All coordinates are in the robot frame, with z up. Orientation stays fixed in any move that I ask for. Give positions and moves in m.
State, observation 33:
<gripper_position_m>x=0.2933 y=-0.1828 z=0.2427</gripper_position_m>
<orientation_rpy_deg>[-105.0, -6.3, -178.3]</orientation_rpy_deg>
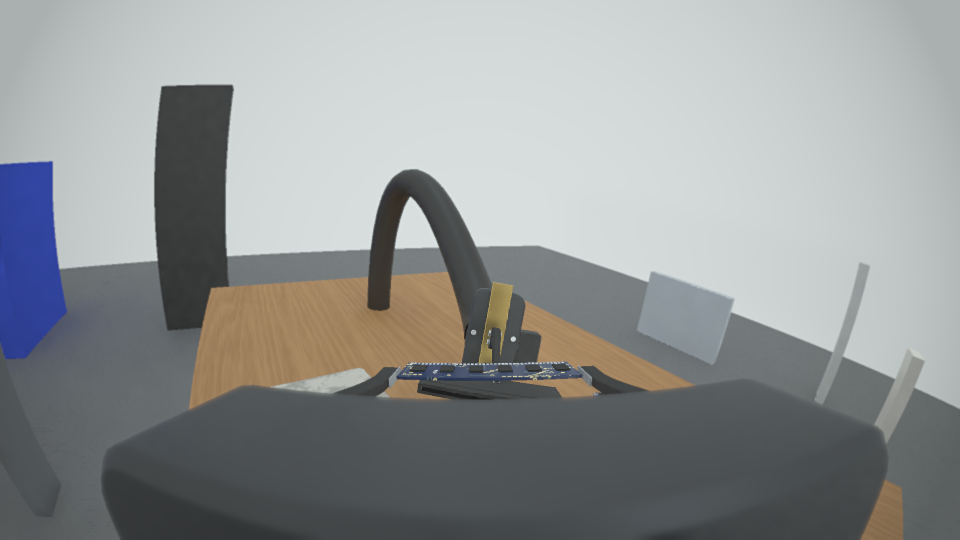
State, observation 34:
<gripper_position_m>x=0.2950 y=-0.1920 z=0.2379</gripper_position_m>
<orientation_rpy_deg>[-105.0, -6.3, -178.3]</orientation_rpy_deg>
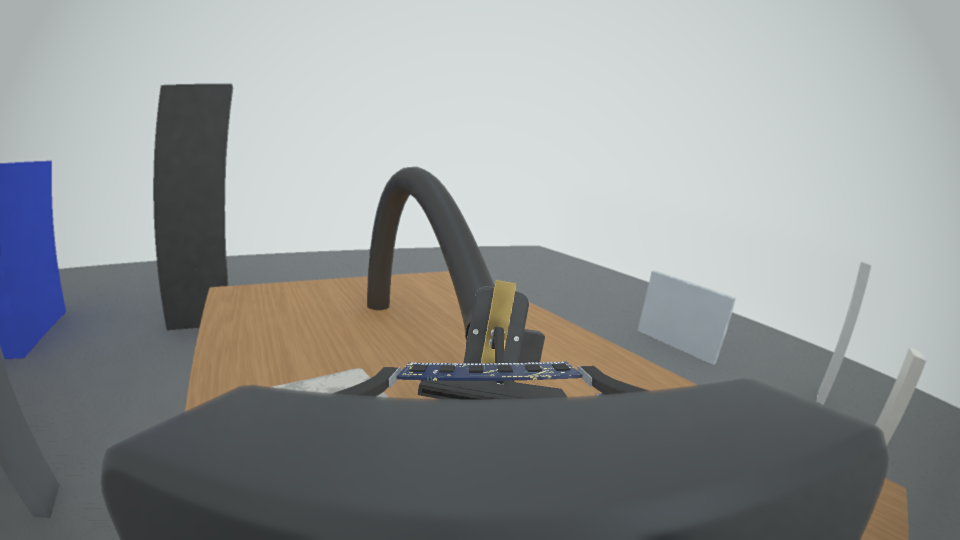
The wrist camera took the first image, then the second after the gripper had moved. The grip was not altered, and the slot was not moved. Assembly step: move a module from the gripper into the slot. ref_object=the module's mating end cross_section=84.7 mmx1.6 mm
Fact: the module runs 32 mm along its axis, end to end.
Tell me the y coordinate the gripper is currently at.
-0.1920
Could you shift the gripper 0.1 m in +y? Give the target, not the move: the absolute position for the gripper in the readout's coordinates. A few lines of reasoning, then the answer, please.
Now at x=0.2950 y=-0.1920 z=0.2379
Move by x=0.0000 y=0.1000 z=0.0000
x: 0.2950 + 0.0000 = 0.2950
y: -0.1920 + 0.1000 = -0.0920
z: 0.2379 + 0.0000 = 0.2379
Final answer: x=0.2950 y=-0.0920 z=0.2379
